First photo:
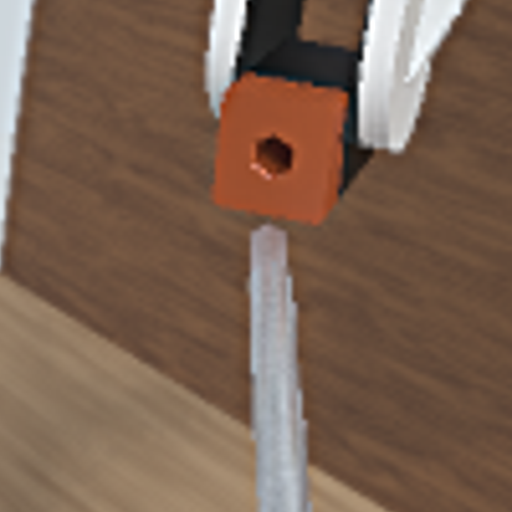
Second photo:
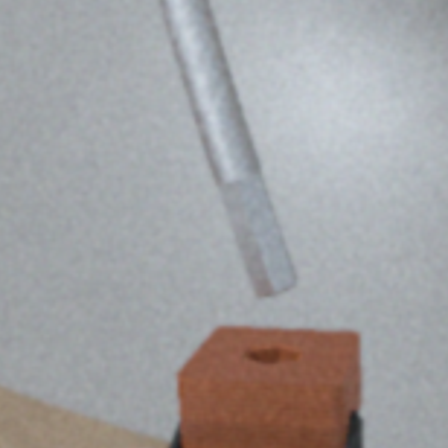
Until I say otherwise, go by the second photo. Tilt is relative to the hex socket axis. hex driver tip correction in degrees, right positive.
-17
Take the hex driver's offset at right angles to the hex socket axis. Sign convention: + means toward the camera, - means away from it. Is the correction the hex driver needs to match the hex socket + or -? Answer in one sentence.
The correction is +.
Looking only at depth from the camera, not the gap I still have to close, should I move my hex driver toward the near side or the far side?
Toward the near side.
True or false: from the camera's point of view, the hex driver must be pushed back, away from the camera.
False
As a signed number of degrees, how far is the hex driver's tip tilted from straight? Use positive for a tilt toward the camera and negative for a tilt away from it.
+5°
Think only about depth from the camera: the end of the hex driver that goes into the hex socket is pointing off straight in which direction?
Toward the camera
